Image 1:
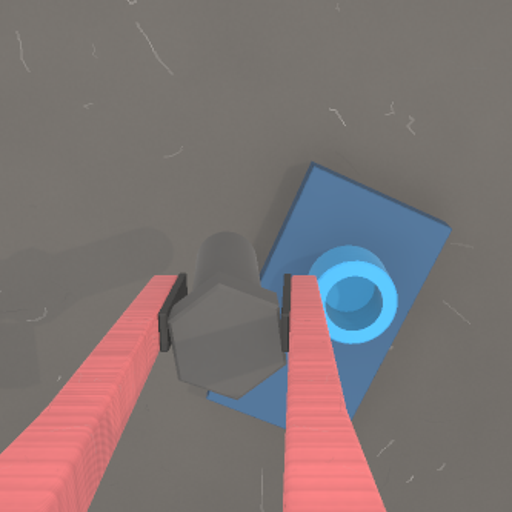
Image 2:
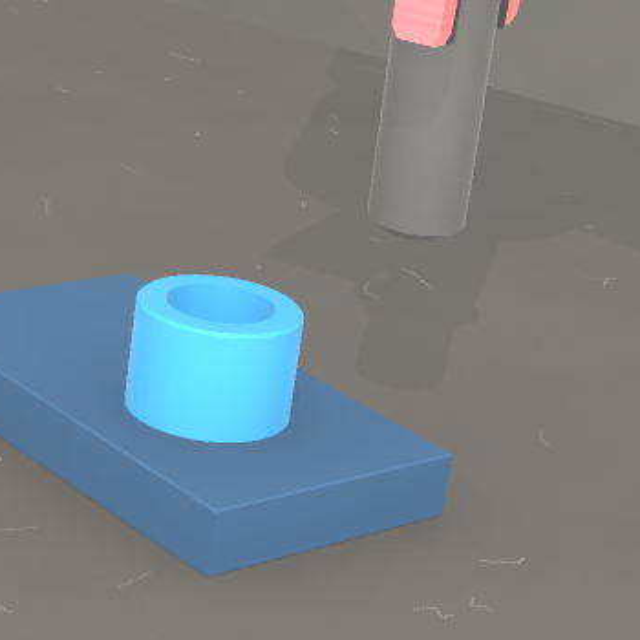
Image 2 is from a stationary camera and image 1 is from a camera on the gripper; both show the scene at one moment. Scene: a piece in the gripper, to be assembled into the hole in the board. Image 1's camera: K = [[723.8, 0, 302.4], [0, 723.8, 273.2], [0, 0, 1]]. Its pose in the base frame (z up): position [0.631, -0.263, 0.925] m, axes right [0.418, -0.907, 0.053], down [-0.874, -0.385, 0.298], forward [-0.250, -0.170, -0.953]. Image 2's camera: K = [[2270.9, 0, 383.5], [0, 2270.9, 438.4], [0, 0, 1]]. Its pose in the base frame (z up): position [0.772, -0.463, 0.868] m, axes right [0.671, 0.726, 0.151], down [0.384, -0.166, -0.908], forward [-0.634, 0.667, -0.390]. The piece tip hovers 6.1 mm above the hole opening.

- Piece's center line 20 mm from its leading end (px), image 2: [438, 65]
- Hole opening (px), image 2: [221, 303]
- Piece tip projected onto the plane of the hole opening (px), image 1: [228, 250]
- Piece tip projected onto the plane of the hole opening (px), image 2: [407, 272]
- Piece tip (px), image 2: [414, 225]
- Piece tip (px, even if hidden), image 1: [226, 259]
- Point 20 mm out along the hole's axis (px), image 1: [366, 339]
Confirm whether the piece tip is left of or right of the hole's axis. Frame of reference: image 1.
Left
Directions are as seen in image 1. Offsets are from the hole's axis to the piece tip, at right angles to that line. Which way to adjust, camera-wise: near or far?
Far.
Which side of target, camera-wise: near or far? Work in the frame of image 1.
Near.
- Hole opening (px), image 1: [354, 303]
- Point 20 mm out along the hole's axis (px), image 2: [243, 133]
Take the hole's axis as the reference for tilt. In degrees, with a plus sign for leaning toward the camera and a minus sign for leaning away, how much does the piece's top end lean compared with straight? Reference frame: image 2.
+3°
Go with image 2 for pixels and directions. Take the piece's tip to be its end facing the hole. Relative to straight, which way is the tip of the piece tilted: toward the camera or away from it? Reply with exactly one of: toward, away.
away
